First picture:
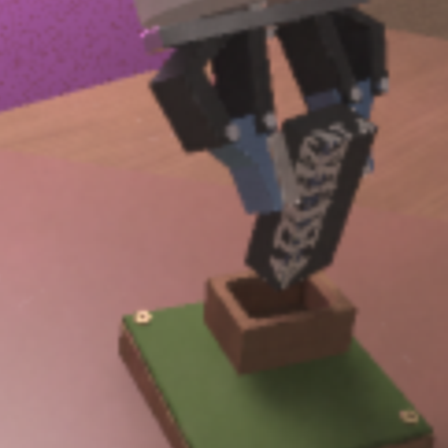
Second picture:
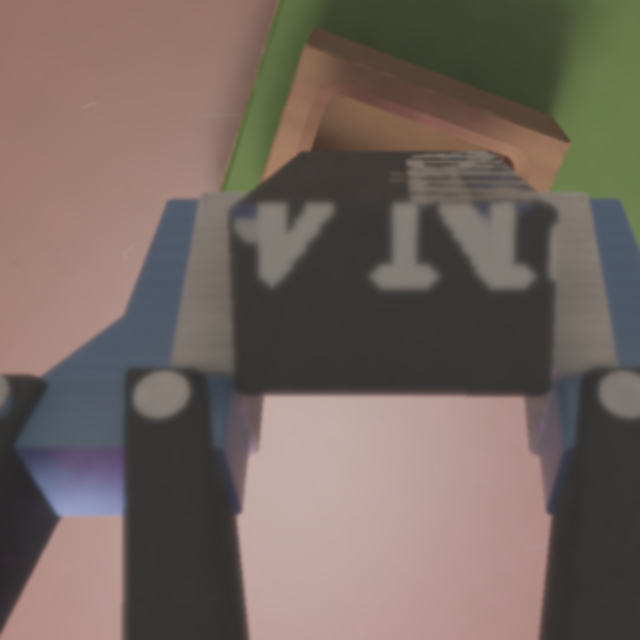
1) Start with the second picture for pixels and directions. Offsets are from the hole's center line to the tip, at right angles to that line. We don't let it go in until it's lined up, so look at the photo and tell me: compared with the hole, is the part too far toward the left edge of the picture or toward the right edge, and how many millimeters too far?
Toward the left edge, 1 mm

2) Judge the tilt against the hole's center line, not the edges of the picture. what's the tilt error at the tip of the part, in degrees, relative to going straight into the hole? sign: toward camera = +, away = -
-9°

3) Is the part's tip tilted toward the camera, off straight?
No.

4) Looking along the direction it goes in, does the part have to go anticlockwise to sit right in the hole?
No
